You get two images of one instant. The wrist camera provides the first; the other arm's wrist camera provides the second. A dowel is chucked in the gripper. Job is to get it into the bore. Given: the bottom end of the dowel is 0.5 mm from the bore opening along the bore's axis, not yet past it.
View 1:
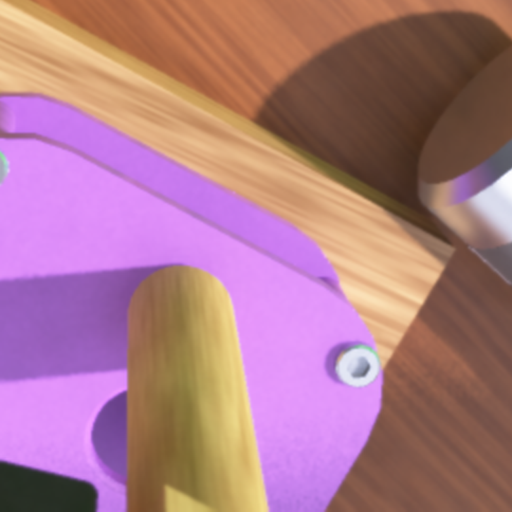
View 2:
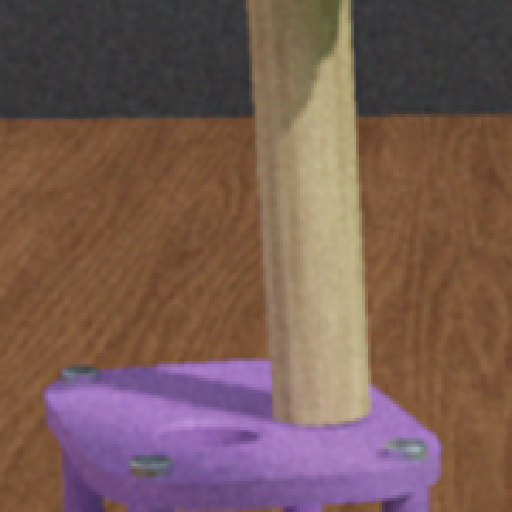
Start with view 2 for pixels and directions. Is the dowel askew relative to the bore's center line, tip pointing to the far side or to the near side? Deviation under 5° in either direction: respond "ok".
ok
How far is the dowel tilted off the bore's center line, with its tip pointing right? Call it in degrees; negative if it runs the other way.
+3
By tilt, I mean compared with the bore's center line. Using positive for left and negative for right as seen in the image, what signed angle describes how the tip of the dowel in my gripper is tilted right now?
-3°
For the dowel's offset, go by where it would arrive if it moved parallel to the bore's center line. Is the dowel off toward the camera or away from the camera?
away from the camera
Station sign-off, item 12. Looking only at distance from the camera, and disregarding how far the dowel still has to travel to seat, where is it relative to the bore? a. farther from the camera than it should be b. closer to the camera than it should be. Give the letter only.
a
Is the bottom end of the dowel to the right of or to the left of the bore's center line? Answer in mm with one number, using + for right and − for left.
+12.7
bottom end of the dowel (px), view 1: (180, 315)
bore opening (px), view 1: (145, 440)
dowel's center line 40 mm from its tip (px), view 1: (195, 497)
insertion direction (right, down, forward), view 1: [-0.07, -0.17, 0.98]
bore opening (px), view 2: (209, 432)
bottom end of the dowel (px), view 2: (321, 413)
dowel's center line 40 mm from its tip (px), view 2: (301, 60)
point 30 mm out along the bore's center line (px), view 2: (206, 165)
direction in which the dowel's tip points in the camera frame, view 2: [0.09, 0.97, 0.24]
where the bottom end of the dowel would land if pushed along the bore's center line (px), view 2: (321, 417)
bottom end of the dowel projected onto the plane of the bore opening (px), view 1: (180, 314)
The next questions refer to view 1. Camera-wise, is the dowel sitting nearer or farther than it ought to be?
nearer
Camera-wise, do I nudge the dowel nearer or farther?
farther
